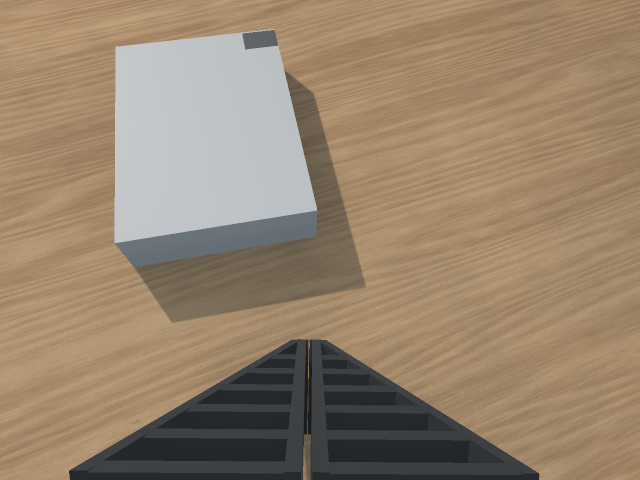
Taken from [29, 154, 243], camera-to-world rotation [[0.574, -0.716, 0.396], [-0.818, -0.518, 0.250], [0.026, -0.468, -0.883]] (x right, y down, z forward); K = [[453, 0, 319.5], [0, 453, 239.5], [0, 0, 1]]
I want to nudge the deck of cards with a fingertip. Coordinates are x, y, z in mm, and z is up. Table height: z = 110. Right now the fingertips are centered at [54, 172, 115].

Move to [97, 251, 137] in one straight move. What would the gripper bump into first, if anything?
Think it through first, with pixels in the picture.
Path of the gripper's tip: [308, 354] to [186, 84]
Height above the table: 5 mm to 27 mm
After 39 mm, a finger hits the deck of cards at [237, 223].
Answer: The deck of cards
